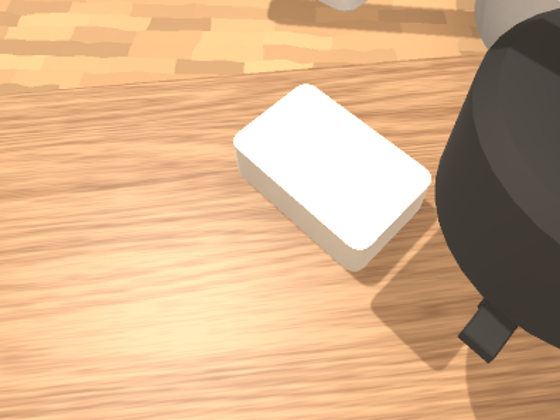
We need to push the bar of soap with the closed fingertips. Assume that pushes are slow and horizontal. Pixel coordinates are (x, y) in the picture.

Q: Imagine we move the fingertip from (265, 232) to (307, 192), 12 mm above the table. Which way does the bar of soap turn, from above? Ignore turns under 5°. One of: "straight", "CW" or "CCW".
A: straight
